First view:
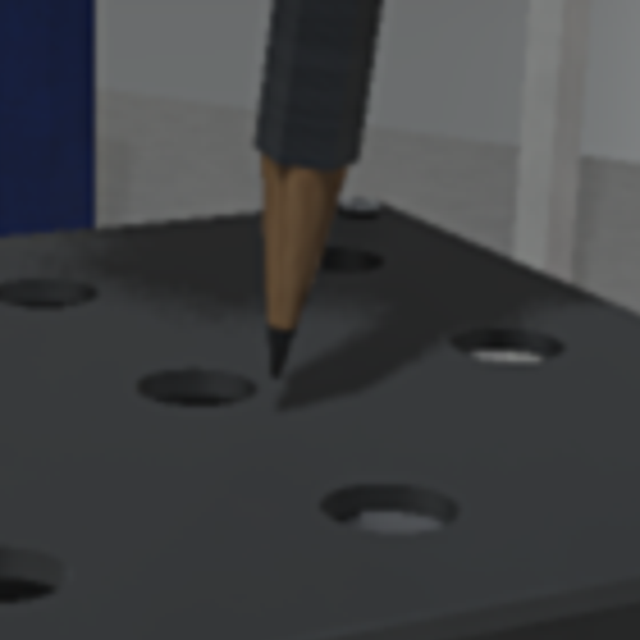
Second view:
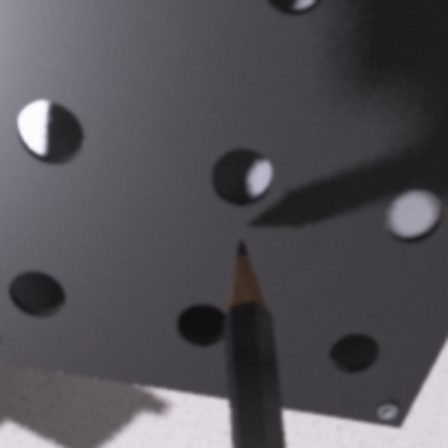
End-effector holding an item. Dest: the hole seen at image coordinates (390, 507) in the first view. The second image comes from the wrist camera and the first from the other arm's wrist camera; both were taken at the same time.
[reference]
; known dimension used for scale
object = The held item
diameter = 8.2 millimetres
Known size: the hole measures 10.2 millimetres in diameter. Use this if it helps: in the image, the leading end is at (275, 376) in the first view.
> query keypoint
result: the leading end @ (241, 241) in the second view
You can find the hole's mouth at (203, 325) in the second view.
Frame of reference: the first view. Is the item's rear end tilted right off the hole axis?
Yes

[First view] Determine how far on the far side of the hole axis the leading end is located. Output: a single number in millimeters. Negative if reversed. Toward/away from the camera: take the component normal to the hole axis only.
19.5

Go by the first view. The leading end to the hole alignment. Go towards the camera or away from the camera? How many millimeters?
19.5 mm towards

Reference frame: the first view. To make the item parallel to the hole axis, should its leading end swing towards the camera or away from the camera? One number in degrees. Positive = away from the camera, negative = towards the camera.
-4.4

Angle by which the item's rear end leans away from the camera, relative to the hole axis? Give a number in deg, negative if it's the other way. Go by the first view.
-4.4

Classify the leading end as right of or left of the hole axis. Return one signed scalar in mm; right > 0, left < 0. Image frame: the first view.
-9.1

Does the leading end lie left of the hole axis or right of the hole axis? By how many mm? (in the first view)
9.1 mm left
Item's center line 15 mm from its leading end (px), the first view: (300, 196)
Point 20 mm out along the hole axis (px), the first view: (402, 238)
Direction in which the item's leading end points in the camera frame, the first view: [-0.14, 0.88, 0.46]
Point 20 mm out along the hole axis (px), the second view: (203, 396)
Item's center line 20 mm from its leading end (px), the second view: (248, 326)
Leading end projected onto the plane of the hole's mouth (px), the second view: (240, 230)
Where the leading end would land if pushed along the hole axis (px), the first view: (274, 417)
